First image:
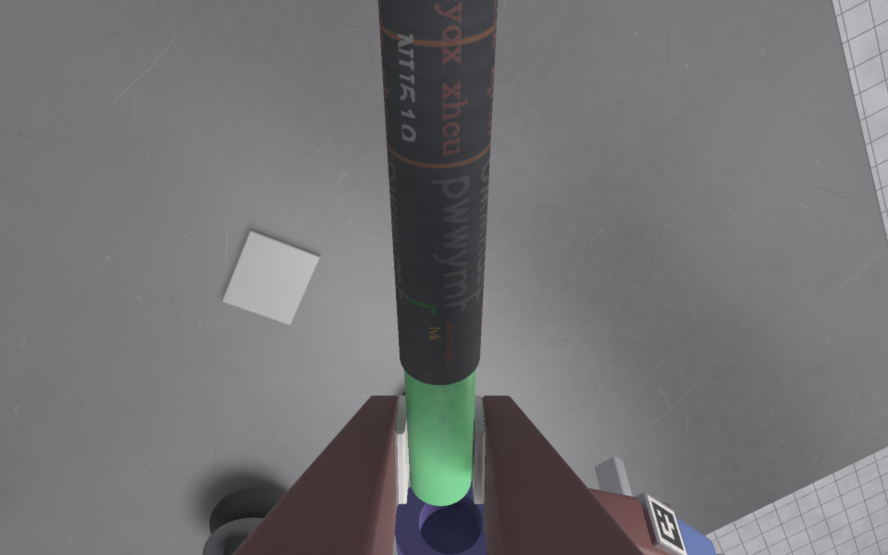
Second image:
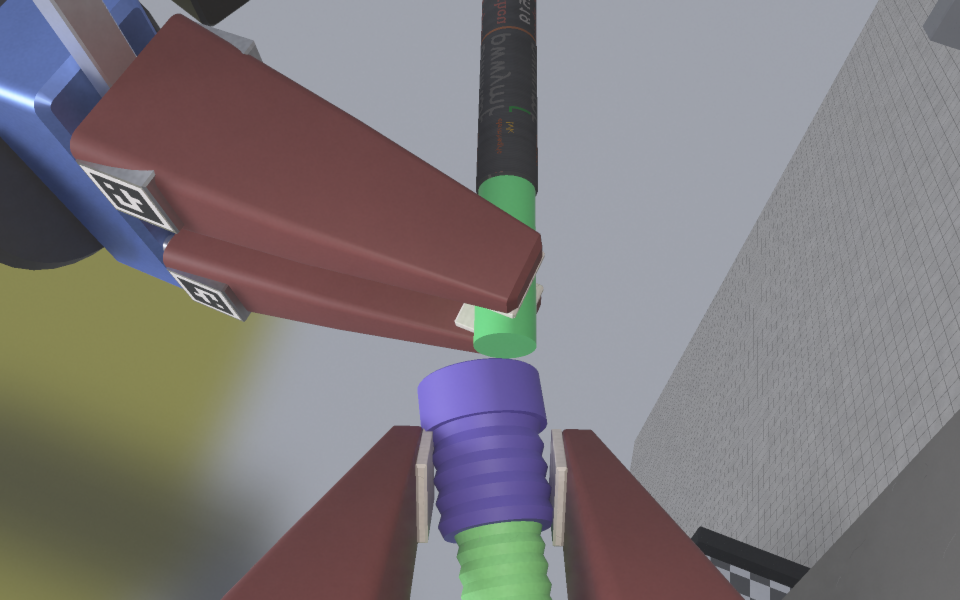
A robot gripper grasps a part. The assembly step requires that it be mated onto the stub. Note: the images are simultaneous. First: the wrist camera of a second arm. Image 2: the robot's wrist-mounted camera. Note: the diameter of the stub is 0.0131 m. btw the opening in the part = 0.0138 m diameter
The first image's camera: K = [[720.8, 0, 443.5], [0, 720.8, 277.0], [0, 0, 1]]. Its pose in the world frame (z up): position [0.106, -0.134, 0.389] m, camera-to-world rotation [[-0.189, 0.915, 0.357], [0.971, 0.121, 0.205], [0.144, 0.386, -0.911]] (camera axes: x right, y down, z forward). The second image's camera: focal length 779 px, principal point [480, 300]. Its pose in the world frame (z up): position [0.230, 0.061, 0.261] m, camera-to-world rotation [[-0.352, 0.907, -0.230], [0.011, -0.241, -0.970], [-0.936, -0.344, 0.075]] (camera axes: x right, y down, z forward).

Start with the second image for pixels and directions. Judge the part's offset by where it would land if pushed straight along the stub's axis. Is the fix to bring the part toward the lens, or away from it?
Away from the lens, 1.9 mm.
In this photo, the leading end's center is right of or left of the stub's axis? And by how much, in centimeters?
0.53 cm left
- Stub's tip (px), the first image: [440, 478]
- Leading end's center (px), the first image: [450, 522]
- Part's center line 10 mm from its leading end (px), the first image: [450, 538]
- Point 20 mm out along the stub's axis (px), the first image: [440, 526]
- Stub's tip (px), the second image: [504, 346]
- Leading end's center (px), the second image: [478, 382]
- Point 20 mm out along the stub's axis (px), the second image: [503, 440]
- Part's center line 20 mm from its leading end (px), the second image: [491, 481]
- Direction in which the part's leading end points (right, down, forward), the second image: [-0.13, -0.88, 0.45]
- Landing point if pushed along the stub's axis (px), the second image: [479, 341]
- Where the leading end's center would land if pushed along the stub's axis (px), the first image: [450, 499]
